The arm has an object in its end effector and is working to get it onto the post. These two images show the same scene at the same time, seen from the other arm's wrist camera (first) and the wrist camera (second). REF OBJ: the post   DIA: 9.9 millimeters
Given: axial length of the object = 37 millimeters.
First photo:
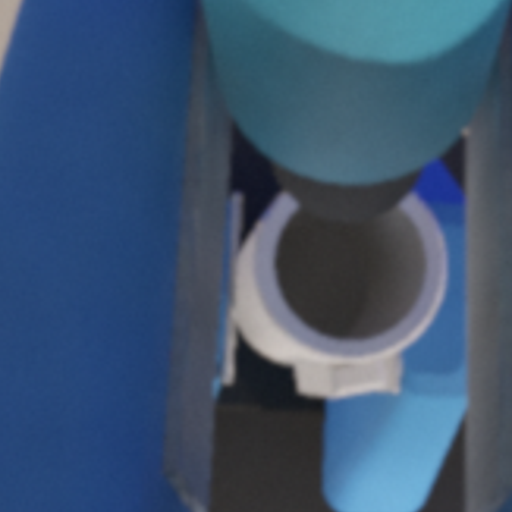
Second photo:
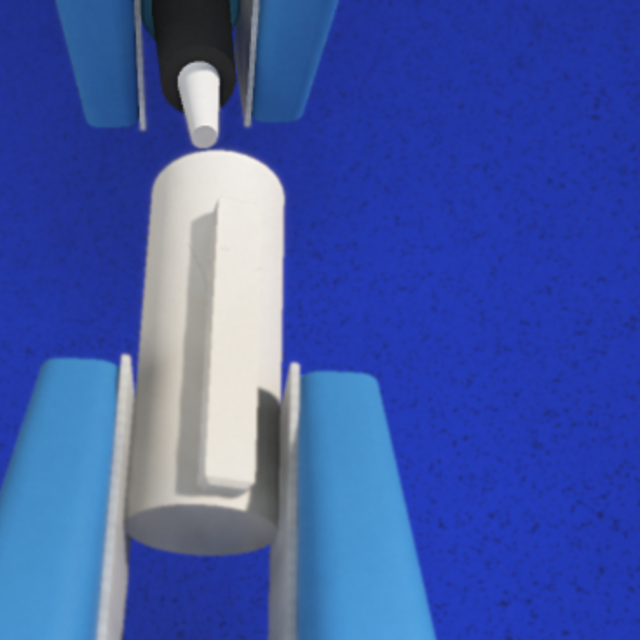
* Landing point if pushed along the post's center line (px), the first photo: x=353, y=220
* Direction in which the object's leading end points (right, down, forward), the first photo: [0.08, -0.19, -0.98]
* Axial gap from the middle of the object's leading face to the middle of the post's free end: 12 mm
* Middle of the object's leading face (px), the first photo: x=350, y=263
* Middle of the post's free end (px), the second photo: x=204, y=137
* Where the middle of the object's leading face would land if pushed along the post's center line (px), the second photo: x=209, y=122
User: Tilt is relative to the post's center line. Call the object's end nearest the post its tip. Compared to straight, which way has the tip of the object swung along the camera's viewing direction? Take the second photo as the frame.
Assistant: Toward the camera
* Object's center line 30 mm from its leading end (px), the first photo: x=309, y=286
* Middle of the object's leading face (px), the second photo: x=217, y=198
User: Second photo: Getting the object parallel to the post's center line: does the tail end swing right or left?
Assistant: Right
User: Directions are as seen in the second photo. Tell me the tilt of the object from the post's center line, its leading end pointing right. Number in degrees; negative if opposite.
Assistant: +7
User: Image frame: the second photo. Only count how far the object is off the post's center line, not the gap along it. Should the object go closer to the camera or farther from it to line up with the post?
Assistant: Farther
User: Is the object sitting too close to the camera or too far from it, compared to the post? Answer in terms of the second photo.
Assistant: Too close
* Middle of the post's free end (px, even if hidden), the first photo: x=346, y=191
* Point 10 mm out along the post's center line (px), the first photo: x=344, y=229
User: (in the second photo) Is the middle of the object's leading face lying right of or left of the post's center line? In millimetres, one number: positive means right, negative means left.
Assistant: +1
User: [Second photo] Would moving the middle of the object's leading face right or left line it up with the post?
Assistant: Left
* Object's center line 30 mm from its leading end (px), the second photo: x=204, y=461
